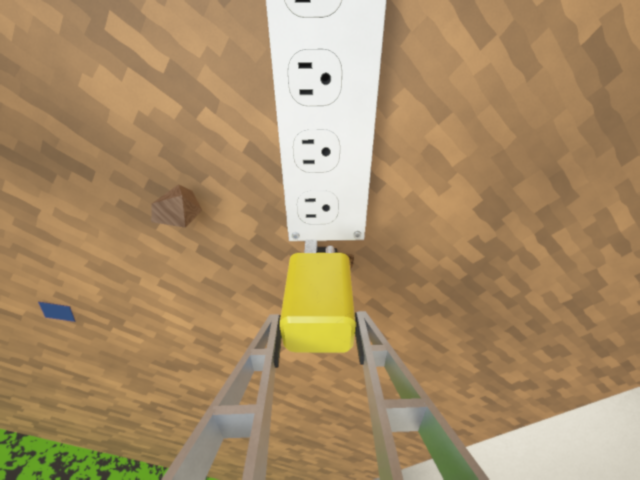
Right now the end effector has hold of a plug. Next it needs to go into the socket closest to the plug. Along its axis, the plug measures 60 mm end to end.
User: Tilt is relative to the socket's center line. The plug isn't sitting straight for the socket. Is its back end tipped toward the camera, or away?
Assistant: Away

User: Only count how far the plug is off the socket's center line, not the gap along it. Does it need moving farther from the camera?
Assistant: No.

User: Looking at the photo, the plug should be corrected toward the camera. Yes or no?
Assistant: Yes

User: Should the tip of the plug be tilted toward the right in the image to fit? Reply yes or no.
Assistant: no

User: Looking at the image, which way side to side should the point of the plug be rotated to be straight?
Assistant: Left

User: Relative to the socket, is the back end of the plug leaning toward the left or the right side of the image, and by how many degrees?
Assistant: Toward the left side, 2 degrees

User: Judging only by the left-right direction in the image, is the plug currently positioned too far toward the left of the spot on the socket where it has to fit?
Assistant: No

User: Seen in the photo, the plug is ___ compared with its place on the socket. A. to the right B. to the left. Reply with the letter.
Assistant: A
